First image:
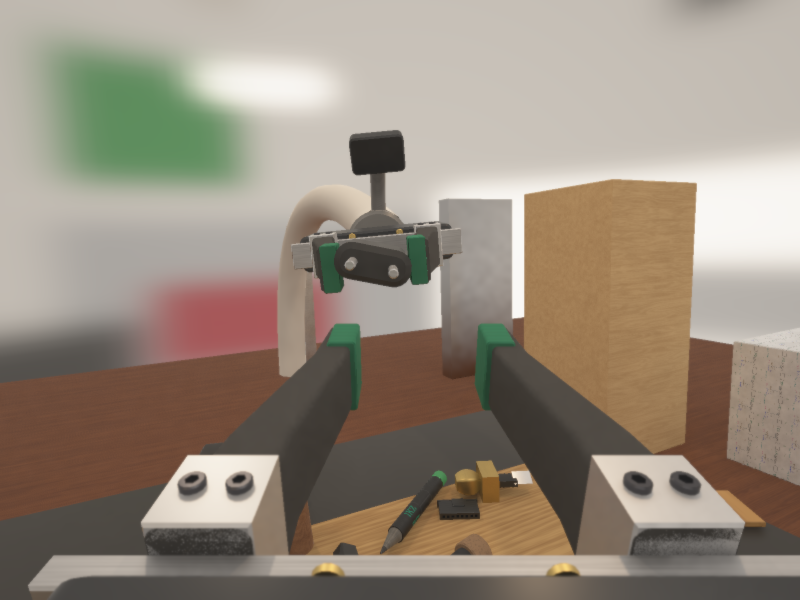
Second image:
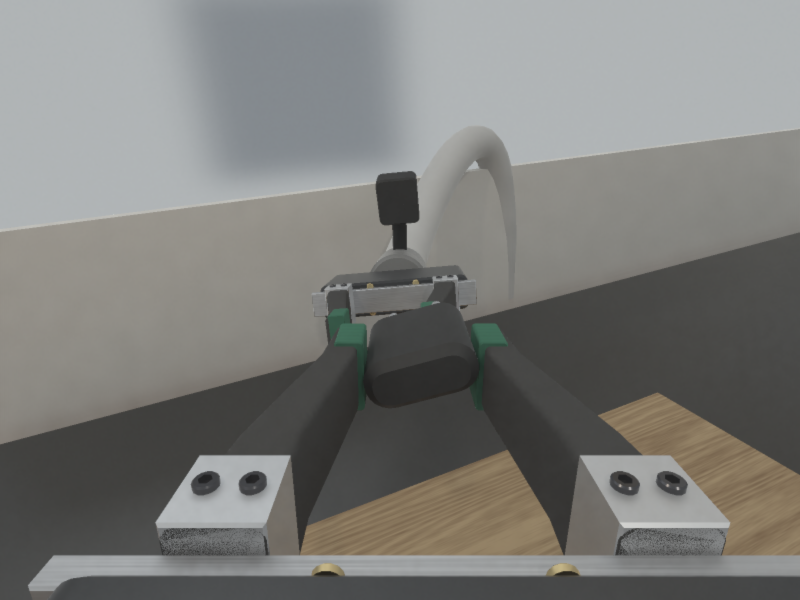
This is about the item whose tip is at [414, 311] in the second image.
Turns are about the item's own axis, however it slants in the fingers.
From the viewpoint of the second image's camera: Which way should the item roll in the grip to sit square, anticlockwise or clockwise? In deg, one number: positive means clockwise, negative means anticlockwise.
17
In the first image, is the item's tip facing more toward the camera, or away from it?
Toward
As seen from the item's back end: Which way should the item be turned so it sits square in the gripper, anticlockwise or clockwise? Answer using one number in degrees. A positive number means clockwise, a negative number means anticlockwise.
17
